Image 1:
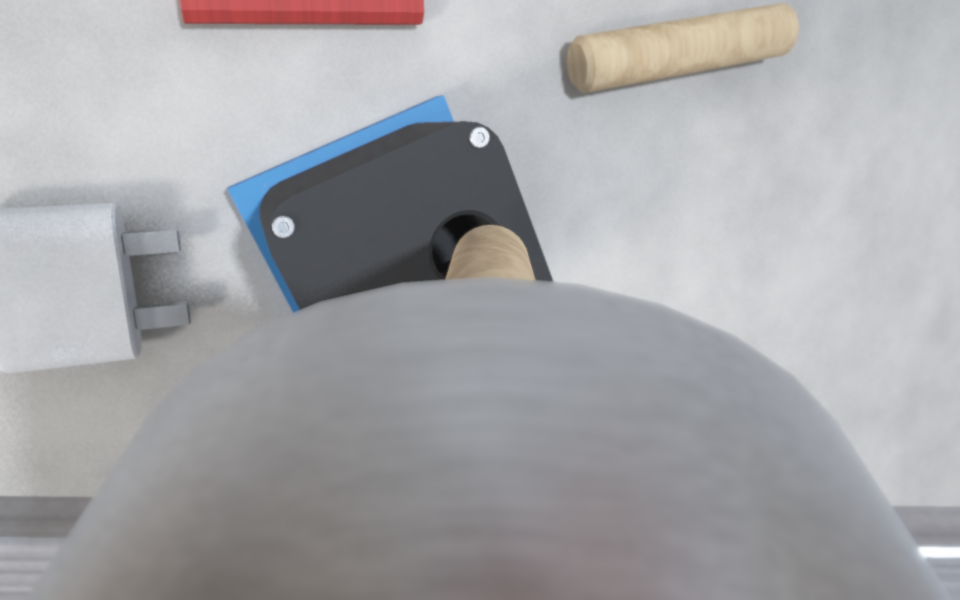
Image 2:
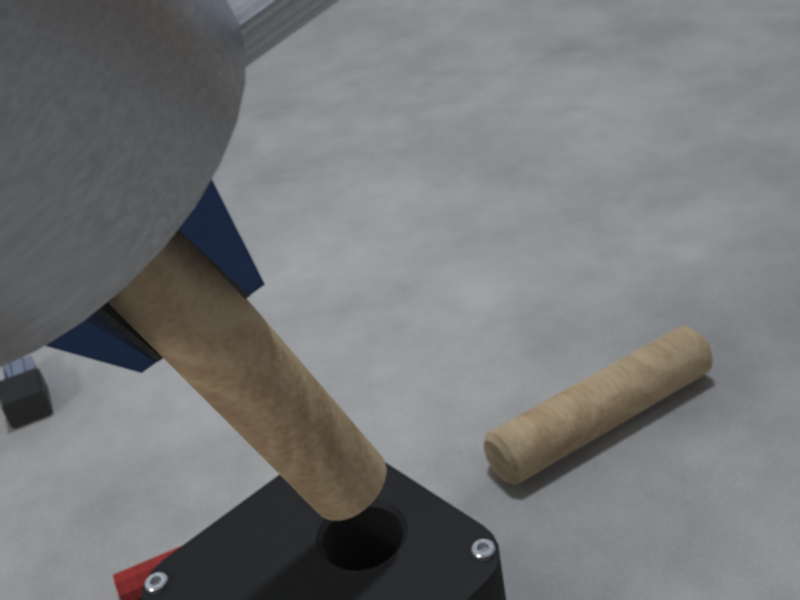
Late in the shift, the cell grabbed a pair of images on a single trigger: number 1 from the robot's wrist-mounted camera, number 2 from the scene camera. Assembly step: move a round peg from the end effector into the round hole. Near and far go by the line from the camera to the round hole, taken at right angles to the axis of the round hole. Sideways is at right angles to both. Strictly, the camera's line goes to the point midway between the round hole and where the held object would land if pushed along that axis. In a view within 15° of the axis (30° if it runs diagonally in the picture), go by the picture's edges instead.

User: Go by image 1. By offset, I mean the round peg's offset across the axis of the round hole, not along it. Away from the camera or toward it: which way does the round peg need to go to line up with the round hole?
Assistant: toward

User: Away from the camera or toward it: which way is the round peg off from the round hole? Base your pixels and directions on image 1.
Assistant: away

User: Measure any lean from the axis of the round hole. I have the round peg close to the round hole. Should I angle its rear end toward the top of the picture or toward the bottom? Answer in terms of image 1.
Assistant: Top

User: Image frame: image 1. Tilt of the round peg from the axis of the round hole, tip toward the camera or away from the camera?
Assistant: Away

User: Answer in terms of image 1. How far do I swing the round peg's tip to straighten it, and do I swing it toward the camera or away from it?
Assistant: 18°, toward the camera
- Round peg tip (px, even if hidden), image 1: (490, 261)
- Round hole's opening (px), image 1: (468, 250)
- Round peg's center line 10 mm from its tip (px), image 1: (490, 269)
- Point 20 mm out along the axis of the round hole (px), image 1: (495, 265)
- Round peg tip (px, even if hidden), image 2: (353, 488)
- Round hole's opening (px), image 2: (361, 533)
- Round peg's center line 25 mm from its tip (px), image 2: (292, 421)
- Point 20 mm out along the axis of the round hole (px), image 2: (344, 470)
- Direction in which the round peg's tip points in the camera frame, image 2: [0.47, 0.66, 0.59]
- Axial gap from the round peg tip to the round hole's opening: 14 mm
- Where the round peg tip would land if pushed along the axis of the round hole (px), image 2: (365, 533)
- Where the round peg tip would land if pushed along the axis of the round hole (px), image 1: (471, 251)
